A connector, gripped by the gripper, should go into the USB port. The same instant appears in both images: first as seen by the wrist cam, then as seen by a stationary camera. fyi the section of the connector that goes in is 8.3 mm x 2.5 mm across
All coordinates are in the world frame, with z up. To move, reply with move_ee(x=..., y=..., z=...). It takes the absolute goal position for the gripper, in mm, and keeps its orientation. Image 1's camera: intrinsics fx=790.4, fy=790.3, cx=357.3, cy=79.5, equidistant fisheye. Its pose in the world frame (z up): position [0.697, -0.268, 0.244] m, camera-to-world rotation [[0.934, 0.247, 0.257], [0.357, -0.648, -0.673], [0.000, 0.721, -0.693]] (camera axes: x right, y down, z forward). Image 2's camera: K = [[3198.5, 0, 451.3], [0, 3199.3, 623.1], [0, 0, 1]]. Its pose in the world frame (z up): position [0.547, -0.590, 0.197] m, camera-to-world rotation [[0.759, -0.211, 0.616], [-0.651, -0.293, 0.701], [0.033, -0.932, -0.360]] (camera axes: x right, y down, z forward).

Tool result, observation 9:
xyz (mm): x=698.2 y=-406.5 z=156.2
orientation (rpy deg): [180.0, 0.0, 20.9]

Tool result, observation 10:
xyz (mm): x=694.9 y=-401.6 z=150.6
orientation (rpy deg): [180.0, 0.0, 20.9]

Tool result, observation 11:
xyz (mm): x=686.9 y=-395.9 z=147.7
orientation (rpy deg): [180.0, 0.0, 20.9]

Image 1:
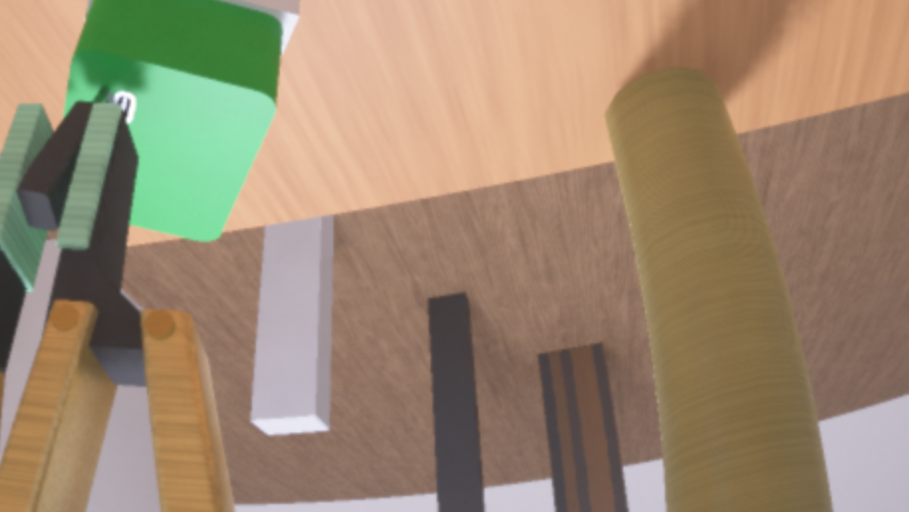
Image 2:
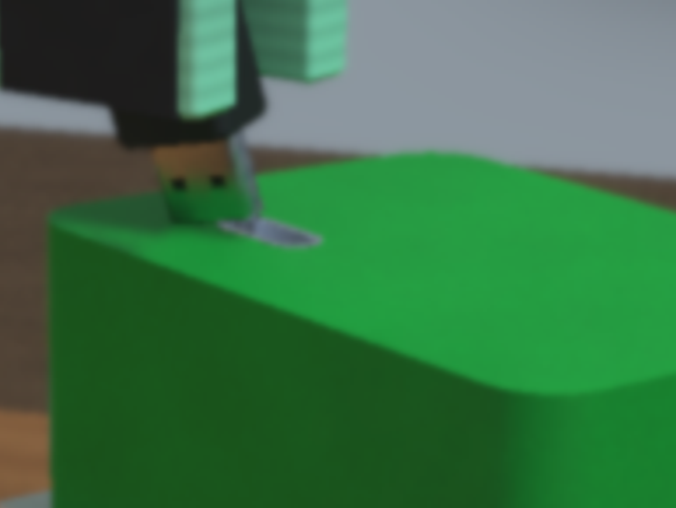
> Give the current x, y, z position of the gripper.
x=686.9 y=-395.9 z=147.7

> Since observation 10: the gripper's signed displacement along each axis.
x=-8.0 y=5.7 z=-2.9

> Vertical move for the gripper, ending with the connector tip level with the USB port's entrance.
move_ee(x=686.9, y=-395.9, z=146.7)
